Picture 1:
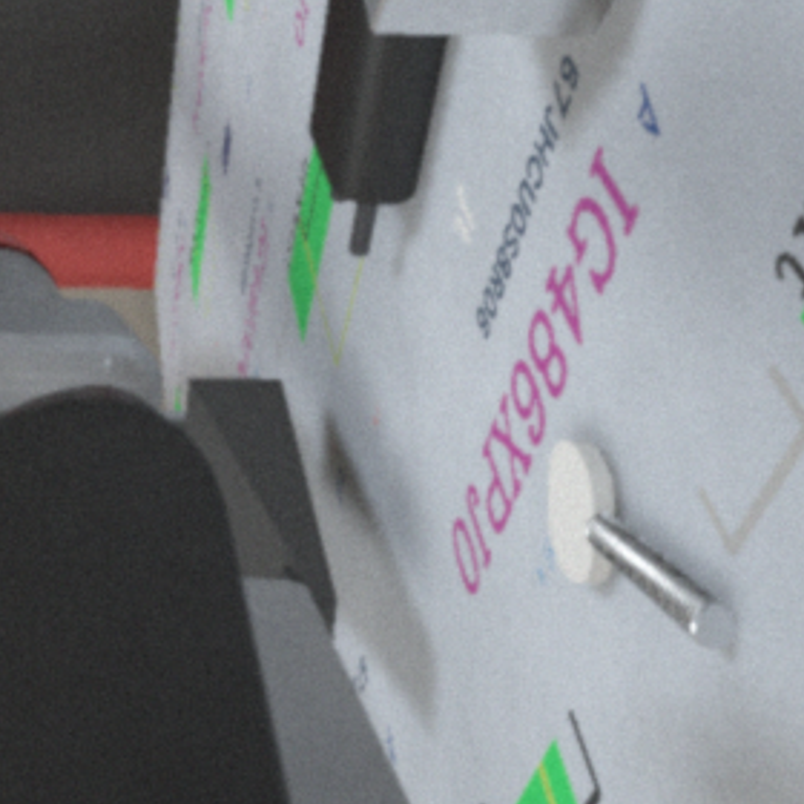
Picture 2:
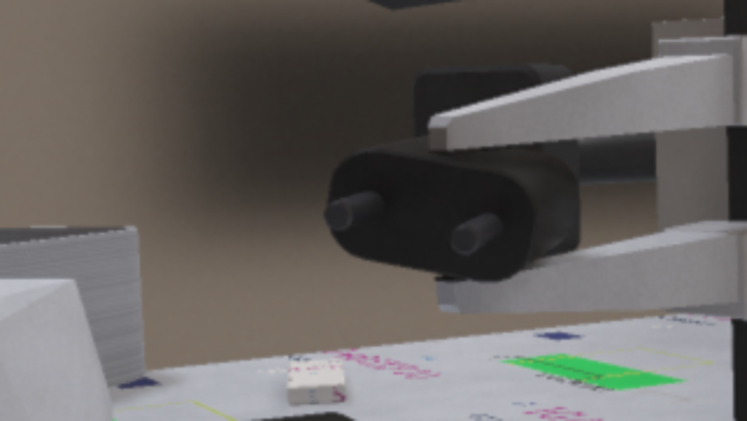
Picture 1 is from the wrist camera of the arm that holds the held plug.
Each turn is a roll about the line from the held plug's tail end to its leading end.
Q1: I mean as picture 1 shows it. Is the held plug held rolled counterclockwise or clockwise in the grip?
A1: counterclockwise
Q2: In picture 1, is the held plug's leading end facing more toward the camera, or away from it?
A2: away
